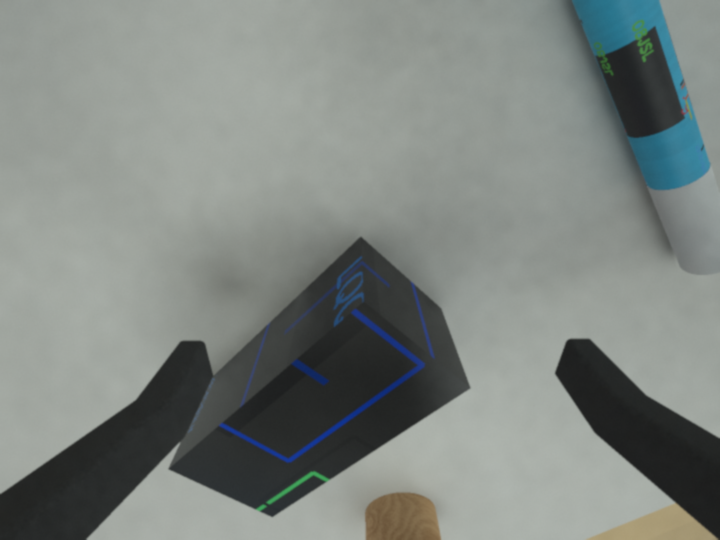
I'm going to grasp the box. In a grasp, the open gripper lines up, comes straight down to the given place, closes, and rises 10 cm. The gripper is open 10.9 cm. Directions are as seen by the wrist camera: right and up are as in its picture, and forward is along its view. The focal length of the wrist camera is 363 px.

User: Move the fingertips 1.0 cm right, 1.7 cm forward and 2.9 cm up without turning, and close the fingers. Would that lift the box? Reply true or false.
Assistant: false

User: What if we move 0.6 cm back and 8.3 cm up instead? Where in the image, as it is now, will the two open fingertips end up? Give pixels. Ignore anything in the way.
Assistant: (199, 79) and (569, 82)

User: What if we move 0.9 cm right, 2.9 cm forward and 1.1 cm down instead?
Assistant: (263, 370) and (541, 368)
